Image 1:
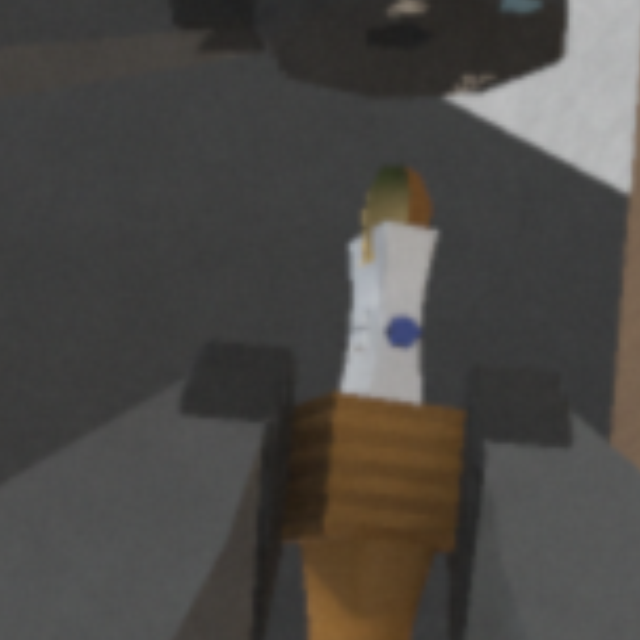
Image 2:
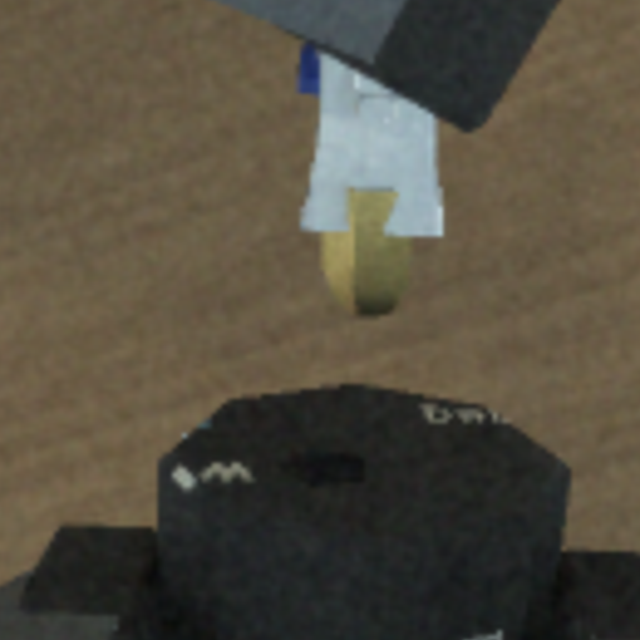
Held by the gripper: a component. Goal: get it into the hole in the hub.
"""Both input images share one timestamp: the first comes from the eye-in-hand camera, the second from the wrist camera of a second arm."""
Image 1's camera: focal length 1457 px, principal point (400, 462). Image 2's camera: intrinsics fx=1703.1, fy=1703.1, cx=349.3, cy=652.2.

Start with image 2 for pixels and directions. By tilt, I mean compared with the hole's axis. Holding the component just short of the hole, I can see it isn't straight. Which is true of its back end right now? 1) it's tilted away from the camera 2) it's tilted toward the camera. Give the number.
2
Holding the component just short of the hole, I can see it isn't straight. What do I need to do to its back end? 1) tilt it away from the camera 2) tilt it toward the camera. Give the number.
1
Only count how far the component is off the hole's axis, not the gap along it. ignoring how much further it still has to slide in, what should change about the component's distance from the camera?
make it closer
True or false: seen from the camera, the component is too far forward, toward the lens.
False
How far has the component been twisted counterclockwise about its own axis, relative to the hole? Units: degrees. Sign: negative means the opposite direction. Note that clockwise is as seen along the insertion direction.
-6
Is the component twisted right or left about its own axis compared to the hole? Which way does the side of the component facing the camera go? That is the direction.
Left
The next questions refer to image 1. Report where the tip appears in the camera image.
(398, 171)
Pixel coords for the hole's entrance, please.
(397, 37)
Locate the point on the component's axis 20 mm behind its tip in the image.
(380, 374)
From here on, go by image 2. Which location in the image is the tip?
(367, 306)
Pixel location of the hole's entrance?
(325, 467)
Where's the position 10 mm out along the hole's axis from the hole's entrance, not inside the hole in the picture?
(331, 340)
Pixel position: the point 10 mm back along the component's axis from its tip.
(374, 171)
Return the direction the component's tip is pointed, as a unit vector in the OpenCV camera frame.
[-0.04, 0.81, 0.59]
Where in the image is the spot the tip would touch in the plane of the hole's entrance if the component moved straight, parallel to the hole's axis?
(358, 465)
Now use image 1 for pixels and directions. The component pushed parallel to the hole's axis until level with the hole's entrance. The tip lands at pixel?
(396, 46)
